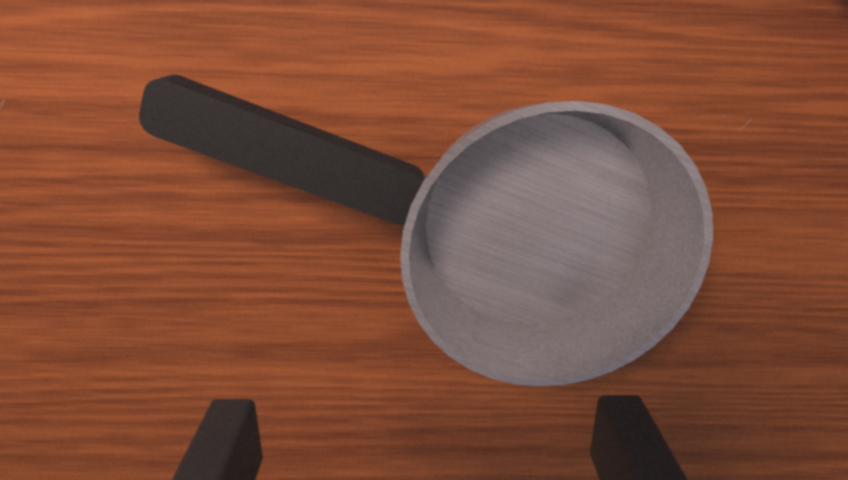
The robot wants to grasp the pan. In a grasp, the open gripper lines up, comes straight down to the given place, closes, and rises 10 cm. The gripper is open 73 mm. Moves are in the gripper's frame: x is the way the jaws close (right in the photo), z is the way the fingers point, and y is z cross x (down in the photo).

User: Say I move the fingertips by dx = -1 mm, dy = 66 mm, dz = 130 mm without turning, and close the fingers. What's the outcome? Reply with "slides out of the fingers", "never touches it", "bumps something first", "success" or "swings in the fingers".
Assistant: bumps something first

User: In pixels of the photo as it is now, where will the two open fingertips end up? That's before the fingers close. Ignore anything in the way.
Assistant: (343, 347) and (496, 346)

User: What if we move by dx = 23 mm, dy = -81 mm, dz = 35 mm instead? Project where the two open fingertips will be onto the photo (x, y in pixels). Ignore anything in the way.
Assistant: (364, 24) and (694, 23)

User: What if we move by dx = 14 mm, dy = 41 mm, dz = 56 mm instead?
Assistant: (358, 409) and (572, 407)

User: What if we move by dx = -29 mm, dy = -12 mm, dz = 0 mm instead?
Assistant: (113, 384) and (463, 380)

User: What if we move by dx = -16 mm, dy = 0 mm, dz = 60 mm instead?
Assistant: (257, 296) and (488, 295)

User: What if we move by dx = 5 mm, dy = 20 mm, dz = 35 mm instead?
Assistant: (314, 397) and (565, 394)

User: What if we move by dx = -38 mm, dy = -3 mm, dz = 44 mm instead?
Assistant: (163, 317) and (417, 315)
